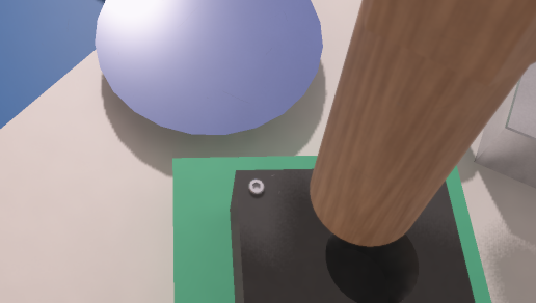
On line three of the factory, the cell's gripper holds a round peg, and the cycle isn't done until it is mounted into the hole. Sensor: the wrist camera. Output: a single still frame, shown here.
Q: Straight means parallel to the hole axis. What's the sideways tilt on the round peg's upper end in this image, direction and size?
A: Left, 3°

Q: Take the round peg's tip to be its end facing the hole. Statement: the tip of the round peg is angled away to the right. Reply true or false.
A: true

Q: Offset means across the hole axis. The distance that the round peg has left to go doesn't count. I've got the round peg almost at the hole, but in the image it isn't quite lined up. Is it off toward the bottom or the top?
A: top

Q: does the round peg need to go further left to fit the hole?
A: no
